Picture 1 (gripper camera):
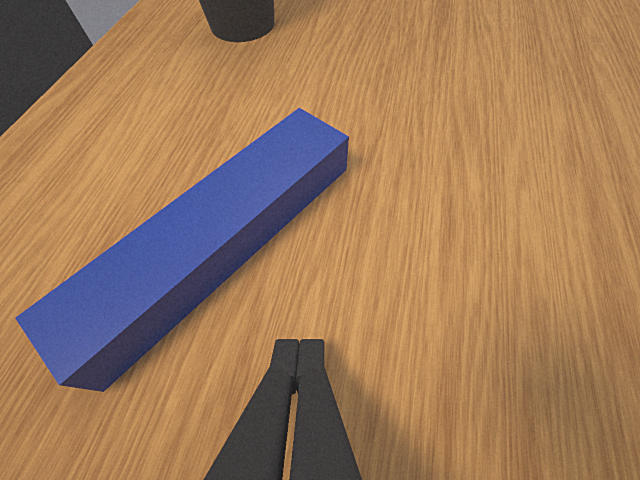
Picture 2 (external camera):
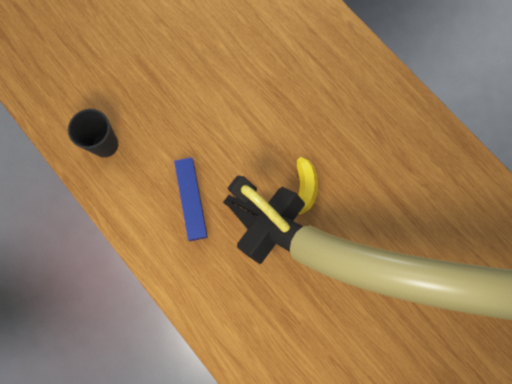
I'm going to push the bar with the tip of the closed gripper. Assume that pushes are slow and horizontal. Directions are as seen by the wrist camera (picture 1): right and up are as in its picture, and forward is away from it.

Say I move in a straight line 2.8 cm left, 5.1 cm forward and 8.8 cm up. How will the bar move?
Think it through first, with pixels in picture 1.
The push goes from (300, 347) to (254, 152).
In picture 1, it goes mostly up.
The center of mass is at (216, 228). Projected to the push's height, it's at (219, 233).
The push's line passes right of the center of mass.
Pushing up, right of the center of mass, turns it counterclockwise.
Answer: It slides, and turns counterclockwise by about 30° (seen from above).

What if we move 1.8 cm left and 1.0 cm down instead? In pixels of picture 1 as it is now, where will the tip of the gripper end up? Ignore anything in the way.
(253, 375)

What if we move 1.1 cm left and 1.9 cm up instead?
(270, 298)

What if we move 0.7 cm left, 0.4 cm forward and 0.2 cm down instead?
(283, 349)

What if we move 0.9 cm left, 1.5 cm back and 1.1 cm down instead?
(271, 395)

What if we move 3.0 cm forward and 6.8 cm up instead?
(304, 182)
